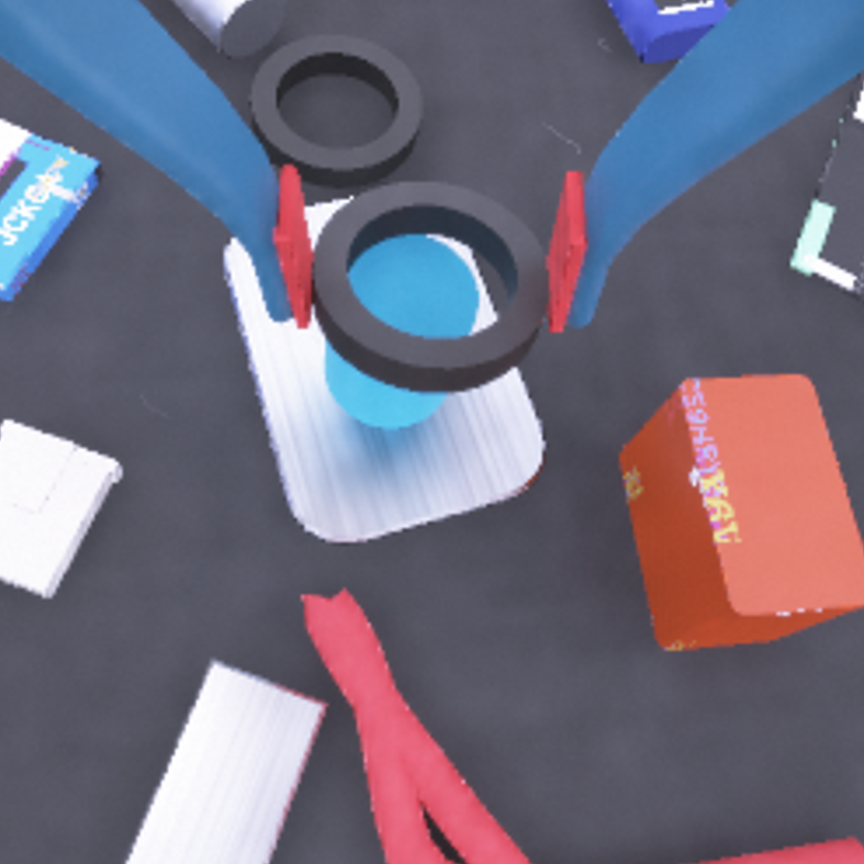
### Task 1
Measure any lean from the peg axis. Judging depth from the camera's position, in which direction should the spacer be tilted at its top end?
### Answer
Toward the camera's position

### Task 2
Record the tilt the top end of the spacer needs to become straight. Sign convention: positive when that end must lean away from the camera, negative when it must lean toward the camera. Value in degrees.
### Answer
-9°

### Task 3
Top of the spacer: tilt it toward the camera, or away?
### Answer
Toward

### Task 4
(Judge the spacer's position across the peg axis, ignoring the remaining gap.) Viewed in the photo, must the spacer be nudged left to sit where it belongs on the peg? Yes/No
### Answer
Yes

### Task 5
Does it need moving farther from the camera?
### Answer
Yes.

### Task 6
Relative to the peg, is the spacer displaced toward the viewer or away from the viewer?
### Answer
Toward the viewer
